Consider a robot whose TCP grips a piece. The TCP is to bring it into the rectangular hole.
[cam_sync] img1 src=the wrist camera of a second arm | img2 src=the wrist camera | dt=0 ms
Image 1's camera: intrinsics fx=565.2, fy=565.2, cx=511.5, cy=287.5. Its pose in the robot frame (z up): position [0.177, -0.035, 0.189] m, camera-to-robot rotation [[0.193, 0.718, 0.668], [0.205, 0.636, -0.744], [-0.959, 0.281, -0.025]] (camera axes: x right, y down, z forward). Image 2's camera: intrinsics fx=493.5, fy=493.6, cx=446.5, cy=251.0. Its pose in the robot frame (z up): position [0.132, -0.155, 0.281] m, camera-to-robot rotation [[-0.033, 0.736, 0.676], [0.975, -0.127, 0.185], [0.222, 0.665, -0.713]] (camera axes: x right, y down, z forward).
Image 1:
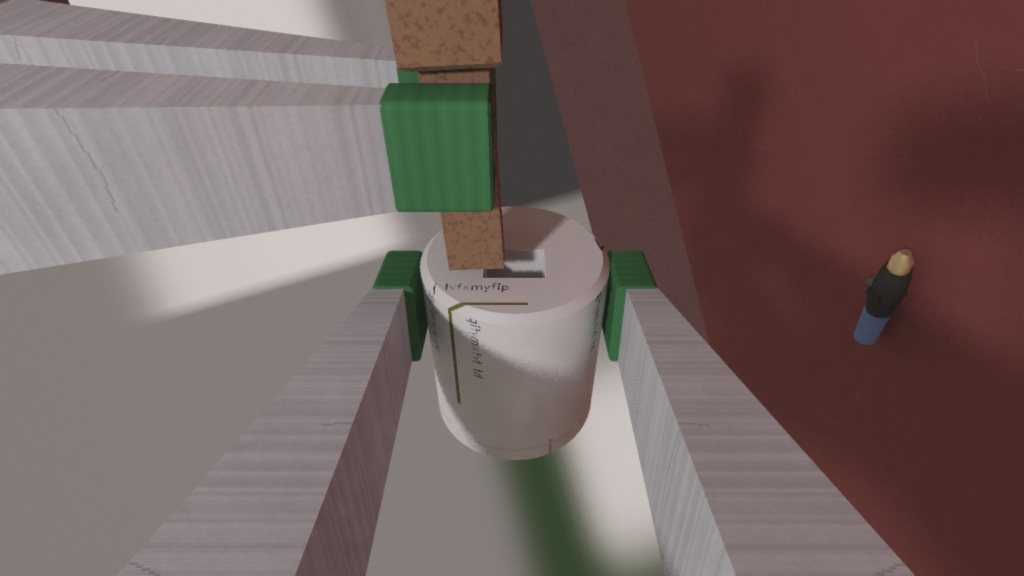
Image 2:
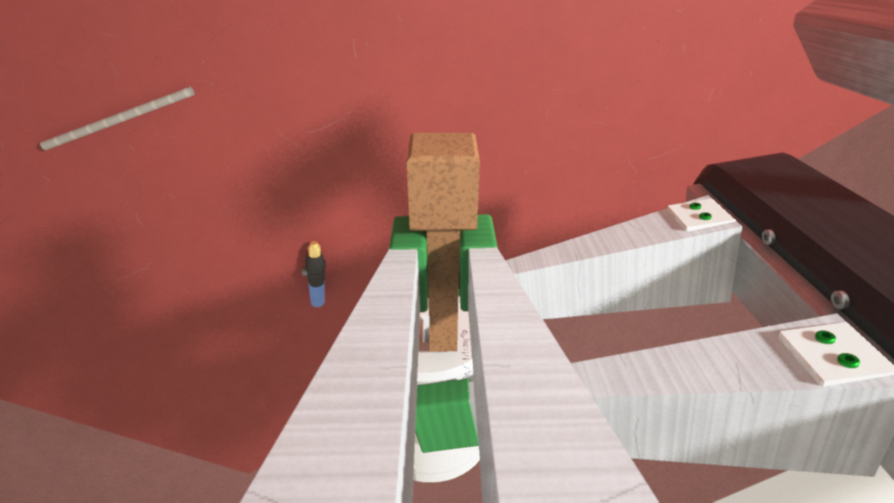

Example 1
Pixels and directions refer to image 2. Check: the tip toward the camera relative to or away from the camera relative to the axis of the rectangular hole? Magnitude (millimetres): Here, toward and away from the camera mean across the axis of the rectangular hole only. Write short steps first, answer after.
Image 2: tip at (443, 337), rectangular hole at (438, 327)
Image 1: tip at (477, 257), rectangular hole at (514, 263)
Let g be the gap along the axis, d the offset away from image 2's camera, and s the offset to the right in image 2
s ≈ 1.5 mm
In image 2 it looks -3.1 mm out along the axis: 0.76 g + 0.65 d = -3.1
In image 1 it looks -8.0 mm across the axis (right is positive): 1.0 d + 0.01 s = -8.0
Solving: g = 2.8 mm, d = -8.0 mm
Final answer: 8.0 mm toward

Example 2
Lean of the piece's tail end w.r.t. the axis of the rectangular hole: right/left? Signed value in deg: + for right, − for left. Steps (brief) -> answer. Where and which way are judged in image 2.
Tip at (443, 337)
50 mm back along its center line: (443, 190)
If it were straight, that would be at (440, 186)
The difference has a component of 2.4 px right
At about 4.01 px/mm, that's 2.4 / 4.01 = 0.6 mm
Its tail end leans asin(0.6 / 50) = 1° that way, so its tip points left
Final answer: 1

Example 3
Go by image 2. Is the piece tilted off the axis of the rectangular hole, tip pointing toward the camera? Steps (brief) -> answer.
Tip at (443, 337)
50 mm back along its center line: (443, 190)
If it were straight, that would be at (440, 186)
The difference has a component of 3.9 px toward the camera
At about 1.67 px/mm, that's 3.9 / 1.67 = 2.3 mm
Its tail end leans asin(2.3 / 50) = 3° that way, so its tip points away from the camera
Final answer: no
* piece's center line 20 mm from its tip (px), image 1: (468, 175)
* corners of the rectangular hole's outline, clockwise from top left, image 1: (485, 249), (543, 249), (545, 277), (483, 277)
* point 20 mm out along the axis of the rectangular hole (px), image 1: (514, 183)
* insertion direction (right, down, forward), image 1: [0.00, 0.76, 0.65]
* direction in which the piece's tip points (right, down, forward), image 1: [0.05, 0.75, 0.66]
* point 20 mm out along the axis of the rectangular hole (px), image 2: (437, 276)
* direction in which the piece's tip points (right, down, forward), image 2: [0.00, 0.83, 0.56]
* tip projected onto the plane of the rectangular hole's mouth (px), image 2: (443, 344)
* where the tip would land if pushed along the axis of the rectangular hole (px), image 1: (478, 267)

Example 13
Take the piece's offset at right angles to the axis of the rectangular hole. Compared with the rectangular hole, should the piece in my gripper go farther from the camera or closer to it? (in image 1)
It should go farther from the camera.

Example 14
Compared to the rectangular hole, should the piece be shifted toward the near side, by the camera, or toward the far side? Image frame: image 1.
Toward the far side, 1.2 mm.
